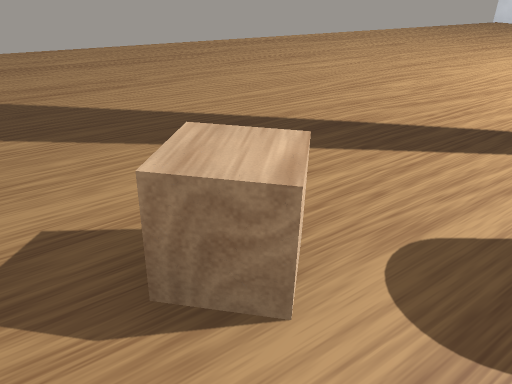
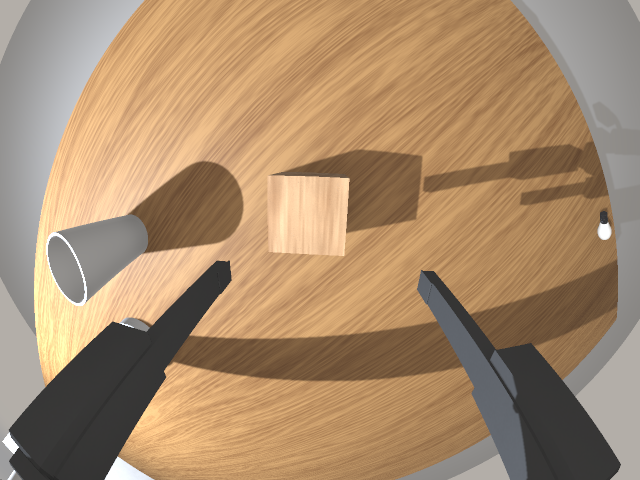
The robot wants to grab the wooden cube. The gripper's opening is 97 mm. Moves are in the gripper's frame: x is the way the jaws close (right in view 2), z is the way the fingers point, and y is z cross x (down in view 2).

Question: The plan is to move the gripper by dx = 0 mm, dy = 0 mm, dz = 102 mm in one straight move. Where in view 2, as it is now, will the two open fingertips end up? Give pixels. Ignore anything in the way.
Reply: [272, 222] and [382, 227]

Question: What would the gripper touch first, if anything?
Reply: Nothing
